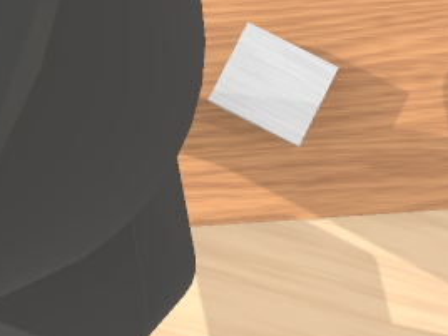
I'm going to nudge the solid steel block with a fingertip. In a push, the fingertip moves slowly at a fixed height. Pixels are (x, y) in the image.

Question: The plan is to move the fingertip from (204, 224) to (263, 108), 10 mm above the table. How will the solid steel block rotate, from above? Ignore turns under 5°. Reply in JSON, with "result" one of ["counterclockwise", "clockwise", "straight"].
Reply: {"result": "straight"}
